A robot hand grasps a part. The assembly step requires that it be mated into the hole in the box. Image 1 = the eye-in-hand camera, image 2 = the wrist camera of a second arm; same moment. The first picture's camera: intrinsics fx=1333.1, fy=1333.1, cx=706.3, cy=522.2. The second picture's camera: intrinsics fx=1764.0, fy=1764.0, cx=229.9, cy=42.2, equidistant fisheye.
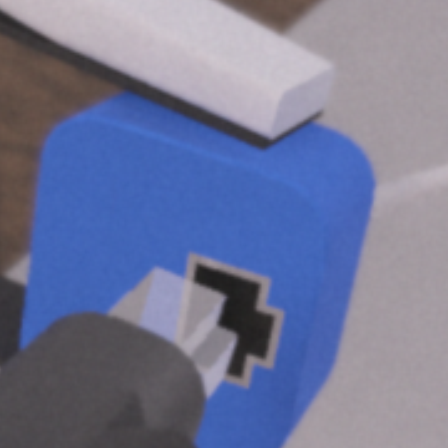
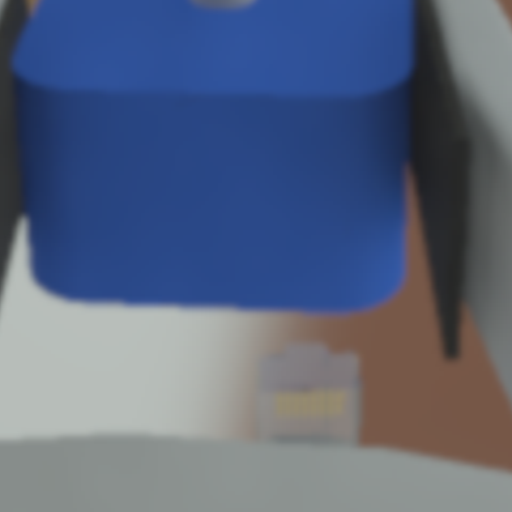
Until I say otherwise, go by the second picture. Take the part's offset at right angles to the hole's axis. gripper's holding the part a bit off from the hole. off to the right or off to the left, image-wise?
to the right
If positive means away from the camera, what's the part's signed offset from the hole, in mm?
+1 mm
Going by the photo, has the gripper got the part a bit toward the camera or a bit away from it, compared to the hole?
A bit away from the camera, 1 mm.
